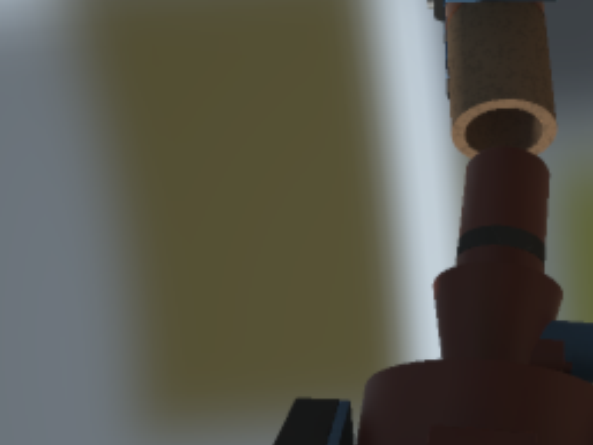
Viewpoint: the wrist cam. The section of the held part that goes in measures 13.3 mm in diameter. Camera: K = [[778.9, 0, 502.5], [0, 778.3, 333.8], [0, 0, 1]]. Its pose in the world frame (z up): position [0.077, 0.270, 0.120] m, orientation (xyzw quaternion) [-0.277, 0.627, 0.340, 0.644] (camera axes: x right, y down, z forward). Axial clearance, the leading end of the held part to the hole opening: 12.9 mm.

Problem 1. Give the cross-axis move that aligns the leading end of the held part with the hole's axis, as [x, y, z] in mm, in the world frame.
[2.3, 7.7, 0.4]
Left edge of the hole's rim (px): [465, 136]
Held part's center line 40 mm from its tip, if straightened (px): [526, 414]
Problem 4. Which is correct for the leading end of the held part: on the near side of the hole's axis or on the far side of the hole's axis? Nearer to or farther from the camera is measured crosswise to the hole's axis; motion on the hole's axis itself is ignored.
Near side
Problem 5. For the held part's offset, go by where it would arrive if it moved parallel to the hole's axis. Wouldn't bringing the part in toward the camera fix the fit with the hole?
No
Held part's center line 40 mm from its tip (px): [487, 413]
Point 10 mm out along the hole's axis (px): [507, 182]
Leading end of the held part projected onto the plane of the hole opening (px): [503, 103]
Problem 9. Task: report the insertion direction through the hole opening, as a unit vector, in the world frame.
[0.96, -0.28, 0.02]
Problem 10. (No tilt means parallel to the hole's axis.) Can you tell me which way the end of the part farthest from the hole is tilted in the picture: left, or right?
Left
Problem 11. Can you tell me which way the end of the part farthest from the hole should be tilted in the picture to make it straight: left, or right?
Right
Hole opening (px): [504, 133]
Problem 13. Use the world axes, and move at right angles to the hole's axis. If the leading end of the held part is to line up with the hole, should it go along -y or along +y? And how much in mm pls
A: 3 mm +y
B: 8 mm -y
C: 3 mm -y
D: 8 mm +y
D
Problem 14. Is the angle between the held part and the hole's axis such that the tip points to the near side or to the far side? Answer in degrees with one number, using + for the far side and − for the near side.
1.1
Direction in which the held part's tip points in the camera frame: [0.07, -0.92, 0.38]
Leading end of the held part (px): [508, 170]
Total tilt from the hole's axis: 7.8°
